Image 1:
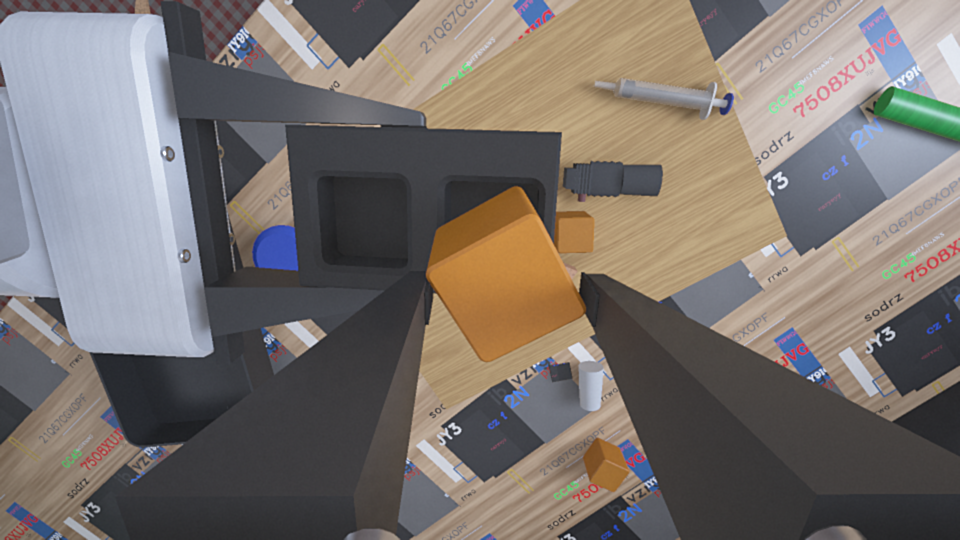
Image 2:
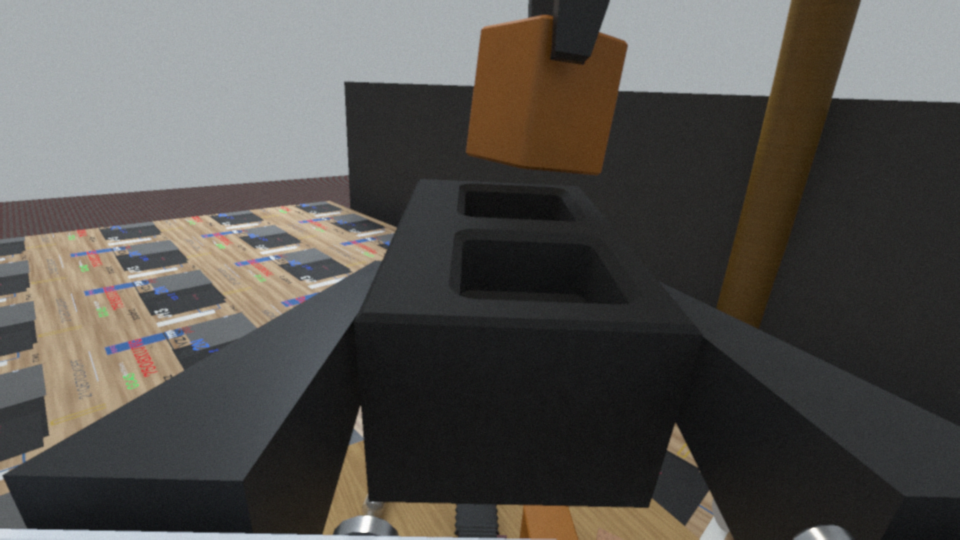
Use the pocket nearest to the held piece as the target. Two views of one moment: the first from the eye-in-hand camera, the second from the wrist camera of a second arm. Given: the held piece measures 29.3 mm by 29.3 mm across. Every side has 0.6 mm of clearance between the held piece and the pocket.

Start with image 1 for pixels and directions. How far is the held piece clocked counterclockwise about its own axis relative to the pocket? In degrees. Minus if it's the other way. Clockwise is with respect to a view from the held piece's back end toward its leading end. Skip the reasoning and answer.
30.5

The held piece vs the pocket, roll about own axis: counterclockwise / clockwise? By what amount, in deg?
counterclockwise, 30.5 deg

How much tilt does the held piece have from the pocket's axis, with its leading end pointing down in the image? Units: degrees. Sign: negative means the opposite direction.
-5.1

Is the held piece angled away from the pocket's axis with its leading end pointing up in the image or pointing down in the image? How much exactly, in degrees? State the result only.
up, 5.1 deg

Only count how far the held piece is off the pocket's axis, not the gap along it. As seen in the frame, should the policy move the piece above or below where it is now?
Above

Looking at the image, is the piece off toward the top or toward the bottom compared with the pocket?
It's off toward the bottom of the image.

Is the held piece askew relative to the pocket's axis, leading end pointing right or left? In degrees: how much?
left, 7.1 deg

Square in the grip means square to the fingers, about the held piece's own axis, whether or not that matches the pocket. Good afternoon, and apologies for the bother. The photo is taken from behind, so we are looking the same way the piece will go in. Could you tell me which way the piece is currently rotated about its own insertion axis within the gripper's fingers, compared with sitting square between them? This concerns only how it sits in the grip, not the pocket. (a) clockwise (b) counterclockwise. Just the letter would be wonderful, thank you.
b

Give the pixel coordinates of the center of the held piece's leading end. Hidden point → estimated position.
(498, 248)

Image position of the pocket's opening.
(489, 230)

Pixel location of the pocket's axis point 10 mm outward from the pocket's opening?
(487, 236)

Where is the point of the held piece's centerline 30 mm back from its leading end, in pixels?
(506, 287)

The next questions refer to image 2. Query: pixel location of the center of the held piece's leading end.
(531, 165)

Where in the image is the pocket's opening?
(517, 200)

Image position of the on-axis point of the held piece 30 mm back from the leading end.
(550, 51)

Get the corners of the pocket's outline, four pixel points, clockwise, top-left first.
(465, 184), (560, 189), (581, 219), (464, 214)

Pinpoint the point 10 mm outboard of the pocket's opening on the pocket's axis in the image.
(520, 165)

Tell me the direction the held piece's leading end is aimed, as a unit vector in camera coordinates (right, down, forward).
[-0.13, 0.94, 0.30]

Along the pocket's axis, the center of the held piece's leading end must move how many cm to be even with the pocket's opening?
1.0 cm

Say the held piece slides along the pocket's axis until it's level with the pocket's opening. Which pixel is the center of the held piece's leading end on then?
(528, 197)

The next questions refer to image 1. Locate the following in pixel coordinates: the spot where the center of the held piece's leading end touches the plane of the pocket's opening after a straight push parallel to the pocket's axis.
(500, 241)
